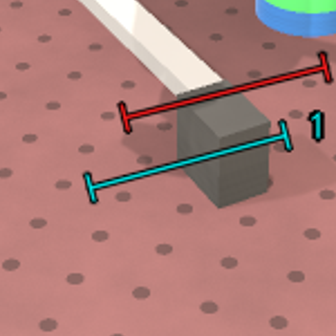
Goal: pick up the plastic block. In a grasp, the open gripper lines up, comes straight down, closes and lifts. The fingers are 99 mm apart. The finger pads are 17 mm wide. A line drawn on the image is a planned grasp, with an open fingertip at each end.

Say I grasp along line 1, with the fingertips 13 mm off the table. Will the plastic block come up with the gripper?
Yes.
